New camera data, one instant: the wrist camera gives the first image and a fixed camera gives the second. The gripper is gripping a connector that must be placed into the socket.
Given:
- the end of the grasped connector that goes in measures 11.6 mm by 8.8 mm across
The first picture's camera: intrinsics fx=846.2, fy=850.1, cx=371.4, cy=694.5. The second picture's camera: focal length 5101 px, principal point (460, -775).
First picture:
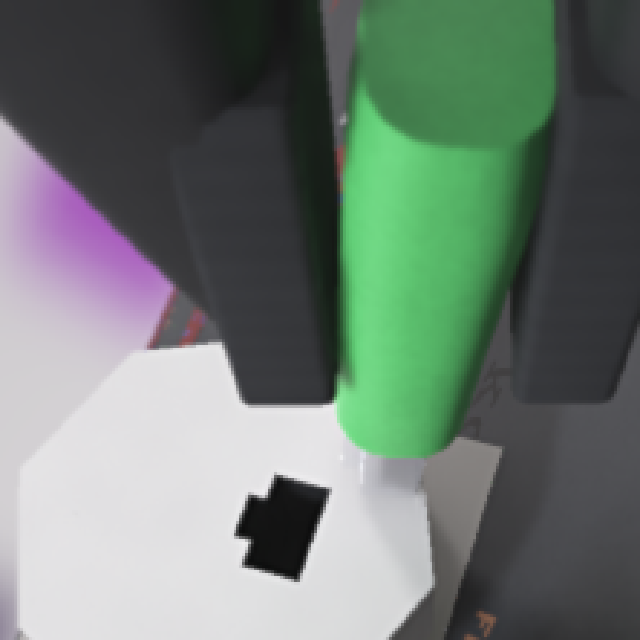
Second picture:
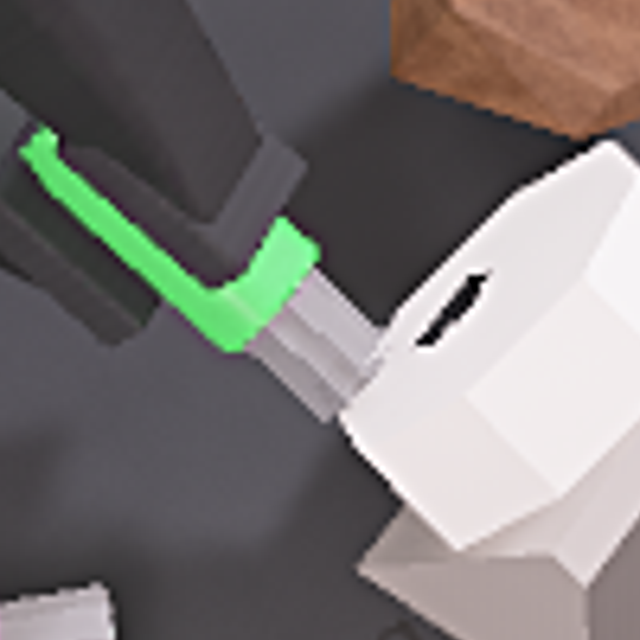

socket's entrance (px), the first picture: (286, 527)
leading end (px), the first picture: (388, 450)
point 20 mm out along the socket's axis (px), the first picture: (252, 440)
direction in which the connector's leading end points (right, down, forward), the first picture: [-0.06, 0.18, 0.98]
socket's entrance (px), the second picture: (452, 309)
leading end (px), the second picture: (361, 383)
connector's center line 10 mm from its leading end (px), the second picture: (303, 330)
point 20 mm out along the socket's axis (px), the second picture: (344, 200)
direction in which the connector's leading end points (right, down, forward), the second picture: [0.74, 0.68, 0.01]
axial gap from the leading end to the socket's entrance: 0.7 mm
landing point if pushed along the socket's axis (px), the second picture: (365, 387)
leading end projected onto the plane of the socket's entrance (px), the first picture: (388, 453)
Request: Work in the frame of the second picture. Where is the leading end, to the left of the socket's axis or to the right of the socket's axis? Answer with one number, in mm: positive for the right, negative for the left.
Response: -14.7
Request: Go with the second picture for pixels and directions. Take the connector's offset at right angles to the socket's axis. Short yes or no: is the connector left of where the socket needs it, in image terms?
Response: Yes
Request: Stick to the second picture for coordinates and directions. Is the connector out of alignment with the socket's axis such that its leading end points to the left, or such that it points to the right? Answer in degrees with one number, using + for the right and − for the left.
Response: 3
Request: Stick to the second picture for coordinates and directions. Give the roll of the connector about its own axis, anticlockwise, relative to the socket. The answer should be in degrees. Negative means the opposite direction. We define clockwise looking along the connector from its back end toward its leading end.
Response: 16
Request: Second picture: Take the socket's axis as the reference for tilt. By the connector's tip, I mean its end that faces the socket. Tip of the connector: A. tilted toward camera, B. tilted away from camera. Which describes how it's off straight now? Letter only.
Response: A
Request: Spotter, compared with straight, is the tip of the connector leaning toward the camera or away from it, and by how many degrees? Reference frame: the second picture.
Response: Toward the camera, 7°
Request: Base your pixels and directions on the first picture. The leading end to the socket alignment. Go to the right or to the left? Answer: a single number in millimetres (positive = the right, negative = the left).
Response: -13.9
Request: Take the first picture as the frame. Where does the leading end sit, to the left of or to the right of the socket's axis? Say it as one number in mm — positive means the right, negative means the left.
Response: 13.9
